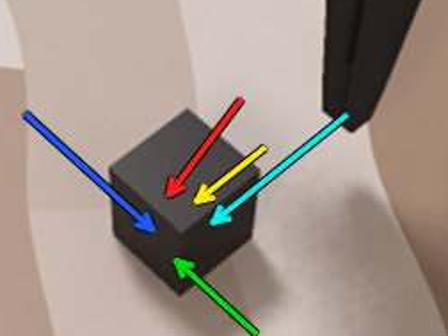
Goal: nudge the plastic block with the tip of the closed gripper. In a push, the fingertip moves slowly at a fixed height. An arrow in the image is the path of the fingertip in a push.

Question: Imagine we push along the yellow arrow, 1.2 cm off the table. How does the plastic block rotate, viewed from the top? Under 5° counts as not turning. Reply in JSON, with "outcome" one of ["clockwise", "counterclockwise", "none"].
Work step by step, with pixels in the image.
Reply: The push goes from [263, 148] to [197, 200].
In the image, it goes mostly left.
The center of mass is at [183, 203]. Projected to the push's height, it's at [183, 213].
The push's line passes through the center of mass.
Pushing left, through the center of mass, slides it with almost no turn.
Answer: {"outcome": "none"}
